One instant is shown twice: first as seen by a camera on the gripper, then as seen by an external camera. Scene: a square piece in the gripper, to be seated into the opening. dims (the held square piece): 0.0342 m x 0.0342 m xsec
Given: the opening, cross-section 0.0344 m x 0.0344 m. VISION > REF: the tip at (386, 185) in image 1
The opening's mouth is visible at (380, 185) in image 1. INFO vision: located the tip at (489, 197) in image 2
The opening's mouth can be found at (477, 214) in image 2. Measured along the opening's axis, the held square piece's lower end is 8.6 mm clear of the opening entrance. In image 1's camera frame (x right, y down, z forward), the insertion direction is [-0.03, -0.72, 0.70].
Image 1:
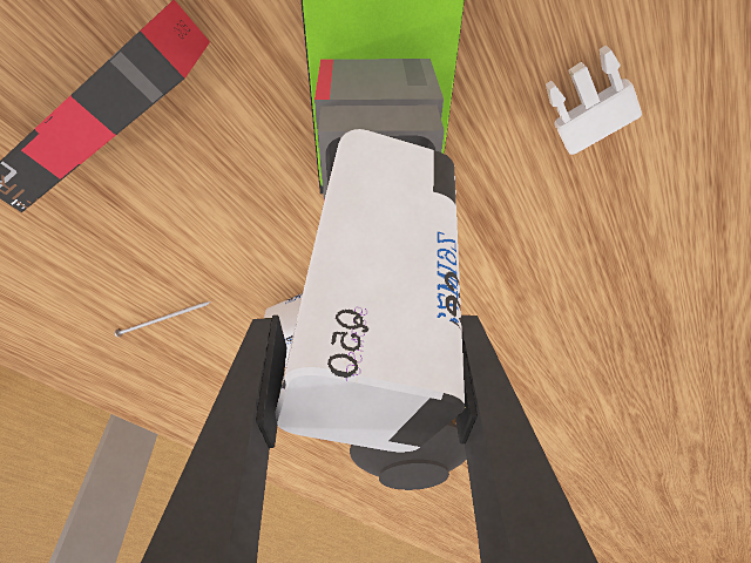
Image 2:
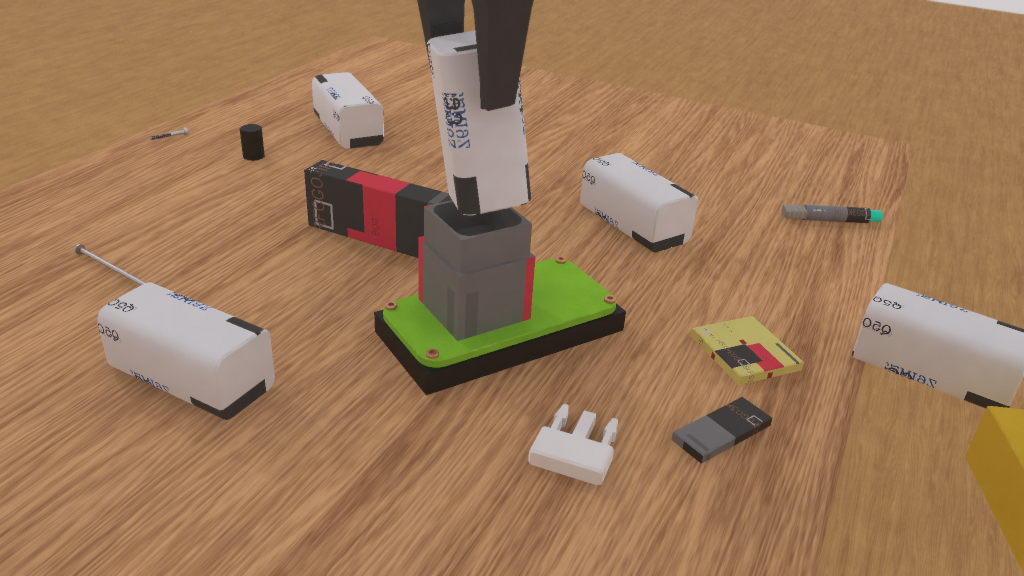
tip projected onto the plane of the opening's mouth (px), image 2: (488, 213)
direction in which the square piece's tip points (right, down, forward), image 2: [0.10, 0.87, 0.49]

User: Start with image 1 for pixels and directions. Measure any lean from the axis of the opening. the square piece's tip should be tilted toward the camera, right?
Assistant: no

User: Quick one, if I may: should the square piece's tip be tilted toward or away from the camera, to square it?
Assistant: Away
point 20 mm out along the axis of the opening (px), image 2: (478, 176)
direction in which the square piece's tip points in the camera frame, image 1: [0.08, -0.78, 0.62]

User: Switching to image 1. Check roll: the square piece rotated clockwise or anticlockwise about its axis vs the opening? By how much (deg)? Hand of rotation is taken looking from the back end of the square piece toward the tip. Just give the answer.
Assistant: clockwise, 15 degrees

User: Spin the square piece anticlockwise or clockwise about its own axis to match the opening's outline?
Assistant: anticlockwise
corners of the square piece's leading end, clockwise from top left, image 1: (346, 125), (457, 158), (418, 233), (325, 209)

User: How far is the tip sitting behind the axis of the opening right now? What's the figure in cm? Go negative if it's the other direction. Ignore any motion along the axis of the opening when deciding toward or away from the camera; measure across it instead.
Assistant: -0.52

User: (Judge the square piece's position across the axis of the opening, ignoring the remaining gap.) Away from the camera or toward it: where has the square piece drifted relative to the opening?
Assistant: Toward it
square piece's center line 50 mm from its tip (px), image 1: (372, 323)
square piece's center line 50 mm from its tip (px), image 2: (477, 93)
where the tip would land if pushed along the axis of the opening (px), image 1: (385, 170)

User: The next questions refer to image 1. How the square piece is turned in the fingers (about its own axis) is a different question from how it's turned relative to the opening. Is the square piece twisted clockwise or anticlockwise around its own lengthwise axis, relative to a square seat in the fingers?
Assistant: clockwise

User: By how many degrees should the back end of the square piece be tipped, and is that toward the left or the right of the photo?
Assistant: 7°, toward the right.
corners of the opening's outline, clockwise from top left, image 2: (428, 207), (490, 193), (527, 222), (462, 238)

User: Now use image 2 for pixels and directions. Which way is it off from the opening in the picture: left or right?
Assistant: Right

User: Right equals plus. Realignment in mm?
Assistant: -5.4 mm
